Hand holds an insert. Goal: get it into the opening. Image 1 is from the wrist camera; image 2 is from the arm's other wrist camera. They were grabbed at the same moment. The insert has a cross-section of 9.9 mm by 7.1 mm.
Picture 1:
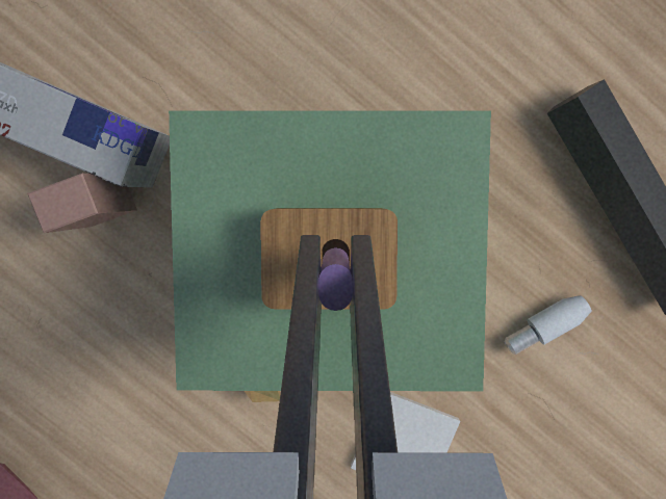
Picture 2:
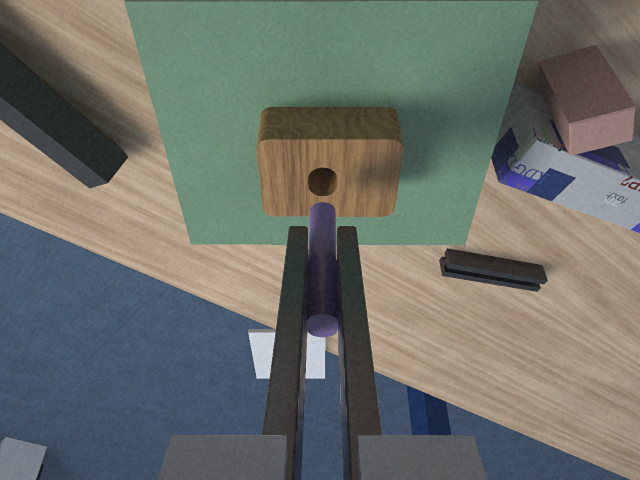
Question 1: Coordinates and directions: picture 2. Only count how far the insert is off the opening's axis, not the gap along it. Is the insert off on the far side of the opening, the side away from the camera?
No
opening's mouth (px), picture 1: [335, 257]
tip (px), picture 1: [335, 266]
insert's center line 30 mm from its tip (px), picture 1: [335, 283]
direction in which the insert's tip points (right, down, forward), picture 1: [0.00, -0.10, 1.00]
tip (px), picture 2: [322, 215]
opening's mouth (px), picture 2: [322, 182]
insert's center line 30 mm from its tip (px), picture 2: [322, 306]
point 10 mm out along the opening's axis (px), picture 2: [322, 206]
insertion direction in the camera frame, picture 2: [0.00, -0.75, 0.66]
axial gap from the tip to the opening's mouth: 13.9 mm
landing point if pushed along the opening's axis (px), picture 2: [322, 180]
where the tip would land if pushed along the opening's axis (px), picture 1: [335, 260]
